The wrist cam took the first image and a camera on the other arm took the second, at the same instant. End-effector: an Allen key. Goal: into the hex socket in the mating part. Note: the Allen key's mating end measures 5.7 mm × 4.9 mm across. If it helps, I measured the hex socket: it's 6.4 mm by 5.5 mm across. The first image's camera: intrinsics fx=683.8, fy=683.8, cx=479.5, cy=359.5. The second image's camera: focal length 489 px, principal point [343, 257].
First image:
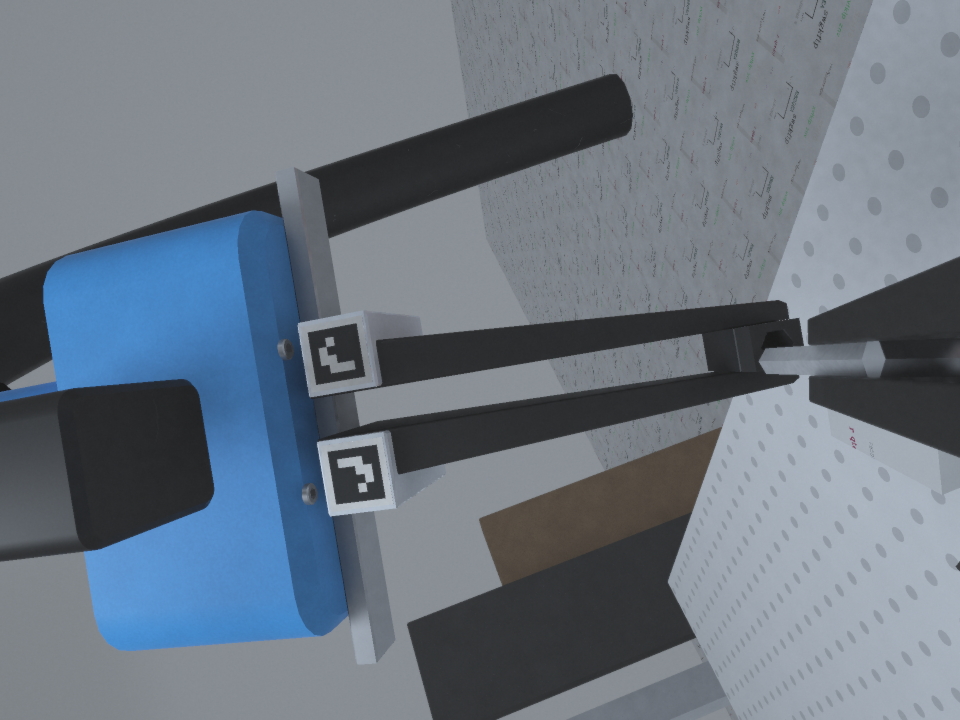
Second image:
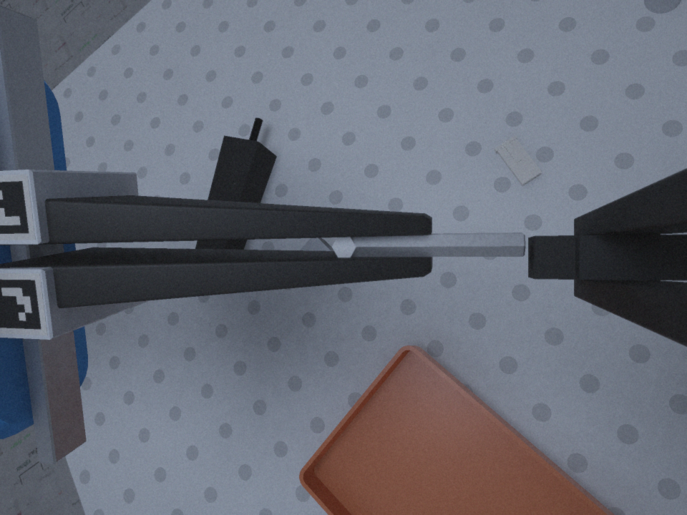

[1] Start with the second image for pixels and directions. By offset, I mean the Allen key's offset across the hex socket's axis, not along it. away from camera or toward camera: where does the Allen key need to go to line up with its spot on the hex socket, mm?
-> away from camera, 2 mm
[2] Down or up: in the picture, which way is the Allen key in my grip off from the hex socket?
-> up
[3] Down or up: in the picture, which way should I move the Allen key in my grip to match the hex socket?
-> down
